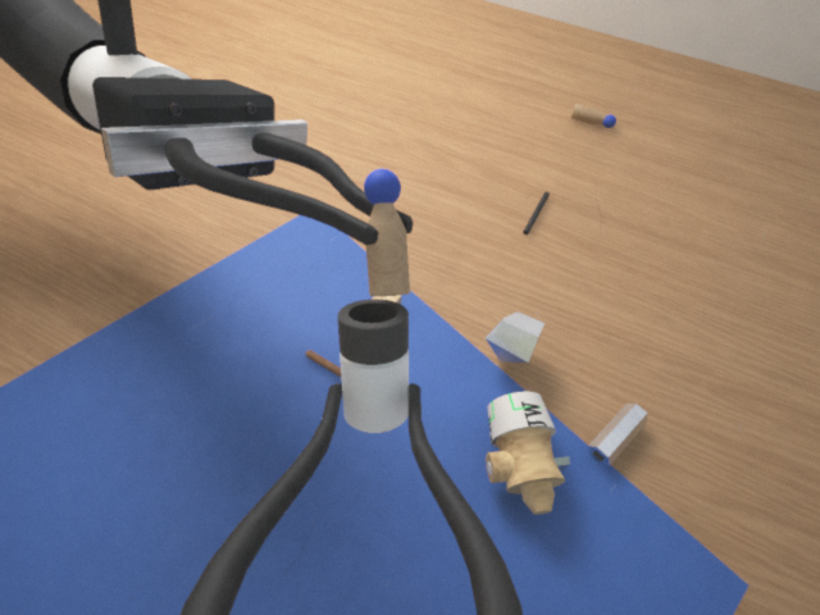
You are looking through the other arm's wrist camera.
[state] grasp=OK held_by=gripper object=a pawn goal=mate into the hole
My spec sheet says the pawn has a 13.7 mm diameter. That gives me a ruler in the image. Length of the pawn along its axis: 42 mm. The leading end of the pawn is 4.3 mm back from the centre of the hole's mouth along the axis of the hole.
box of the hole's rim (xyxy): [348, 302, 397, 323]
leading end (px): [390, 295]
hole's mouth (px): [373, 312]

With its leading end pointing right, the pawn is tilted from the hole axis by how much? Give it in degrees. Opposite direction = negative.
3

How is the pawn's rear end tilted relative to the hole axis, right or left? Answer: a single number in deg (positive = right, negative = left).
-3
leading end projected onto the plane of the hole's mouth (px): [390, 307]
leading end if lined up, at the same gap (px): [372, 300]

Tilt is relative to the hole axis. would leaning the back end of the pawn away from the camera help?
no

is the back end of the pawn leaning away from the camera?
yes
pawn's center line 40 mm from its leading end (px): [381, 174]

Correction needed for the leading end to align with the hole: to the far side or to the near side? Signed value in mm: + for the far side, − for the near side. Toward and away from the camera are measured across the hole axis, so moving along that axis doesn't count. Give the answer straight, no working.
-4

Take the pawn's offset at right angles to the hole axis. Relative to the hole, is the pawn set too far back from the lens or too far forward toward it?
Too far back from the lens, 4 mm.
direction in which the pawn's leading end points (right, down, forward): [0.07, 1.00, 0.07]
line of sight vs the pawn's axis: 88°
